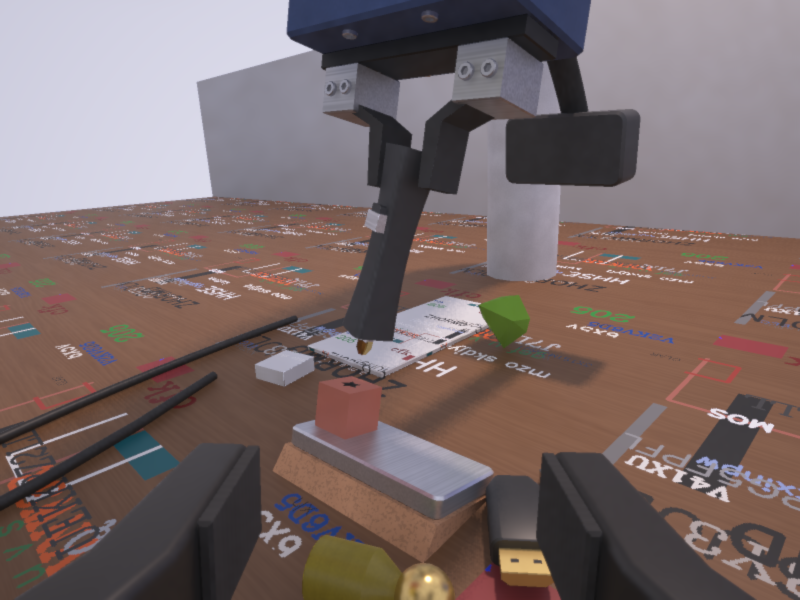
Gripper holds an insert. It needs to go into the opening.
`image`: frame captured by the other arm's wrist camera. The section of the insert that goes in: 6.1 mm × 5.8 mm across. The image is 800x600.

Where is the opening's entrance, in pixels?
[350, 384]

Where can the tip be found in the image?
[361, 354]

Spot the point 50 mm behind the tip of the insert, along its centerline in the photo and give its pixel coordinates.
[393, 230]

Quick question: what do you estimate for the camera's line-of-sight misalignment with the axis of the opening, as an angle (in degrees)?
74°

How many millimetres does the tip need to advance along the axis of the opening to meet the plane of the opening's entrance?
12.7 mm

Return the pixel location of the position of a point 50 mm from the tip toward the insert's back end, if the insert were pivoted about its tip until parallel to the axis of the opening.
[375, 225]

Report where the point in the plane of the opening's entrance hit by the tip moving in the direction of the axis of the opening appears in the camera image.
[358, 385]

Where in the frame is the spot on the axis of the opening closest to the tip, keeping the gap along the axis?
[354, 353]

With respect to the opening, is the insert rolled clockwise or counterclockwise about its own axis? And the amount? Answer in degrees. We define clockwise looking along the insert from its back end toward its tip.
Hard to tell from this view: probably between 25° clockwise and 5° counterclockwise. A closer look or another angle would help.

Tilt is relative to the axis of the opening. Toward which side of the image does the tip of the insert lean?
Left

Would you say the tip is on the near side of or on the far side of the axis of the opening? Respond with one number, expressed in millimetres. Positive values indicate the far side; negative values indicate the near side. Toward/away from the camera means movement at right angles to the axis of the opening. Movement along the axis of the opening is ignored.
-0.6

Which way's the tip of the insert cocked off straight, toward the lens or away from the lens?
Away

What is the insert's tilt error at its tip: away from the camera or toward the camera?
The tip is off by 9° away from the camera.
